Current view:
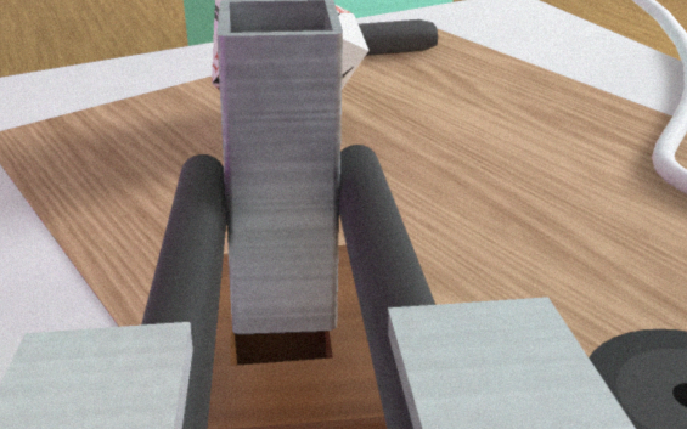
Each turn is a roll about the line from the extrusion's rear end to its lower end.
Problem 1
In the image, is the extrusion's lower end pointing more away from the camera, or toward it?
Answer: away
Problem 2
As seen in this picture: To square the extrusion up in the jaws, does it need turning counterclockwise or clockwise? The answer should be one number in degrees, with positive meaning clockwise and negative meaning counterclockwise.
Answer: 0
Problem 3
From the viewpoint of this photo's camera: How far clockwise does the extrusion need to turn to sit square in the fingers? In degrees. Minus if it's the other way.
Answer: 0
